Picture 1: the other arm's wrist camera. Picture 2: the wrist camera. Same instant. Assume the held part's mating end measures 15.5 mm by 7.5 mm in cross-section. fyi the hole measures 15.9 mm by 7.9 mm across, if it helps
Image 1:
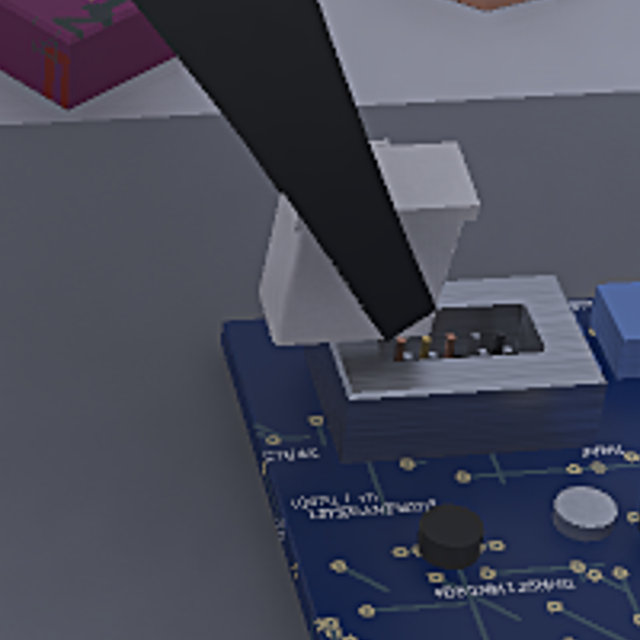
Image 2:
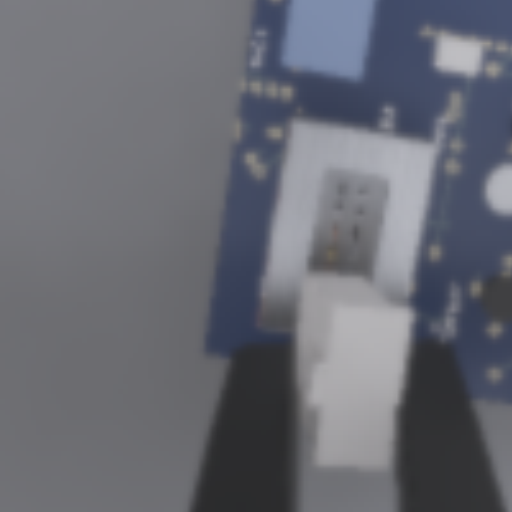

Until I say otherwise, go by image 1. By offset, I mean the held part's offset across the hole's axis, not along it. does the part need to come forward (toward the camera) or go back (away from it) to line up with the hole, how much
back, 3 mm
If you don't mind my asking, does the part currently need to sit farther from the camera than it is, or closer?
farther
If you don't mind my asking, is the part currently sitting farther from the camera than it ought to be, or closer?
closer
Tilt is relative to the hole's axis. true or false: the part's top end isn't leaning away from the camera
true
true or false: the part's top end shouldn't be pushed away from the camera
false
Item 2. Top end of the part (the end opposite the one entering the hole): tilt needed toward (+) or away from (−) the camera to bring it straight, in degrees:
-10°
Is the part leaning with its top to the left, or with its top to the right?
Top to the right
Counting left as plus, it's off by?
11 mm
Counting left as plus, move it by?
-11 mm
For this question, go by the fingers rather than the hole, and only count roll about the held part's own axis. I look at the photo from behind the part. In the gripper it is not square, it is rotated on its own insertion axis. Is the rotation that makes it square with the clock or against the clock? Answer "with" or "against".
against
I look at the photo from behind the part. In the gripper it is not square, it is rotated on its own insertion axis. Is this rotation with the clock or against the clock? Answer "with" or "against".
with
